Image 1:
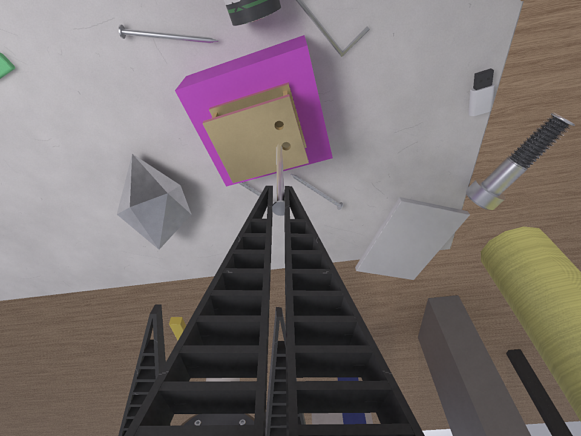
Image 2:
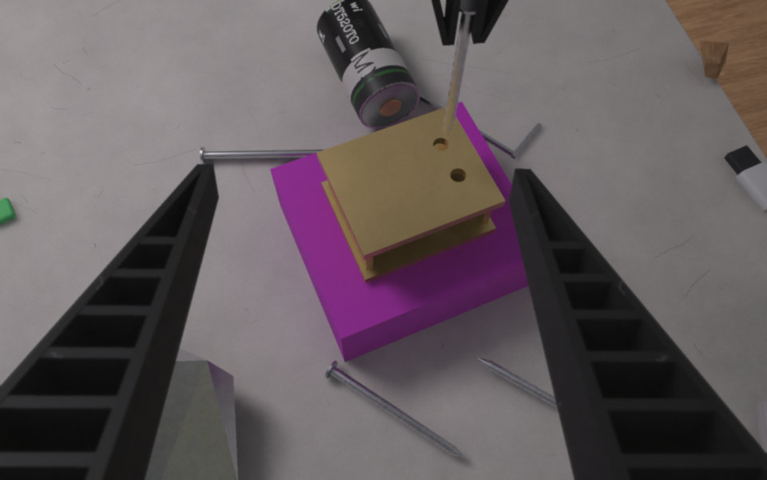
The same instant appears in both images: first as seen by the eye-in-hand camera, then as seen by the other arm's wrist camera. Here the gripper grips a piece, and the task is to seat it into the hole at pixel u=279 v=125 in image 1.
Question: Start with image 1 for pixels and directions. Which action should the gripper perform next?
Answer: Move the piece 6.3 mm closer to the camera. Then guide it straight in.
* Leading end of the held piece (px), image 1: (279, 143)
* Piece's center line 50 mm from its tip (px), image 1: (280, 188)
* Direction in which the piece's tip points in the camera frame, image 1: [-0.03, -0.65, 0.76]
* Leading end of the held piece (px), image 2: (446, 138)
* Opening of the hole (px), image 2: (440, 144)
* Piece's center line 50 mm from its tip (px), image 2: (462, 42)
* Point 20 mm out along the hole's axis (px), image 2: (445, 113)
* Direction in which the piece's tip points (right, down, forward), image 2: [-0.02, 0.46, 0.89]
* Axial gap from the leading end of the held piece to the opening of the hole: 13.2 mm
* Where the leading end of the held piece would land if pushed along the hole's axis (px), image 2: (443, 157)
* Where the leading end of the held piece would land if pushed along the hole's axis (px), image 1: (279, 134)
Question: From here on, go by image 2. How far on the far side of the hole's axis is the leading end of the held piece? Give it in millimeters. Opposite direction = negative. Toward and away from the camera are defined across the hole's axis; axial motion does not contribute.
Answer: -6.0
